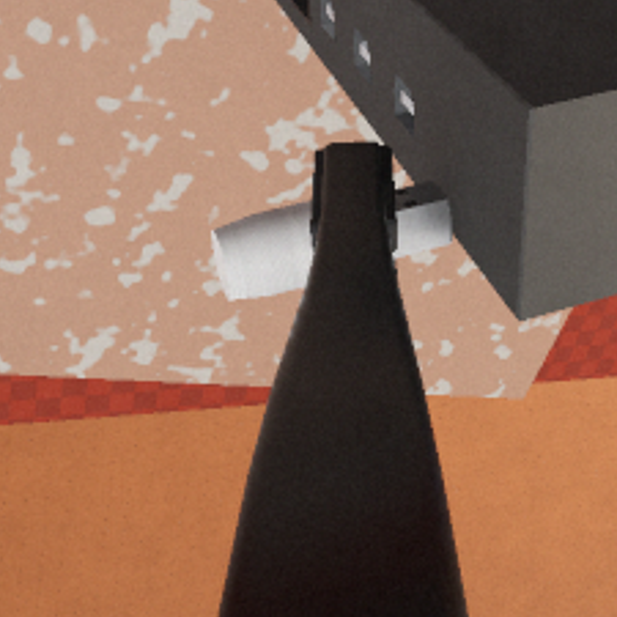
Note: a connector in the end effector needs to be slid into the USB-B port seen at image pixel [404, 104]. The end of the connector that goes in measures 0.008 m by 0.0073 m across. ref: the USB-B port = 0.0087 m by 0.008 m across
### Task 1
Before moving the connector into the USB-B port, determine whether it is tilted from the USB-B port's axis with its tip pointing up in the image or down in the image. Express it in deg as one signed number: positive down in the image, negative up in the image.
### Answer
-0.3

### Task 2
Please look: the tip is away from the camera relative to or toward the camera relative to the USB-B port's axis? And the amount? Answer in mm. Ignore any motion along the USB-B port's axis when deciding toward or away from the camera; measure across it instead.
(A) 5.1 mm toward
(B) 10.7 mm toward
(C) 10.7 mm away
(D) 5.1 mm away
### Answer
B

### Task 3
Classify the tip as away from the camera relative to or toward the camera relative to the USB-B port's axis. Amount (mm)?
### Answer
toward, 10.7 mm

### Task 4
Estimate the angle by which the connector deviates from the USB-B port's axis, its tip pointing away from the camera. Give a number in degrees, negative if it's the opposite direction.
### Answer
0.8

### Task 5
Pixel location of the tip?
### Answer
[441, 209]

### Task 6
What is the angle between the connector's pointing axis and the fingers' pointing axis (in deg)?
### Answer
70.0°

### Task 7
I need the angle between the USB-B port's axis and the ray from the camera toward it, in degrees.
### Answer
71.3°

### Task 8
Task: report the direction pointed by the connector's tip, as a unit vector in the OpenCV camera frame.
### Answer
[0.94, -0.22, 0.26]

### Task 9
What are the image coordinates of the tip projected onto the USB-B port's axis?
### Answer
[394, 106]

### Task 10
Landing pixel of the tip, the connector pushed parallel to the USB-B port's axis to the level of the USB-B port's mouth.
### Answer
[450, 207]
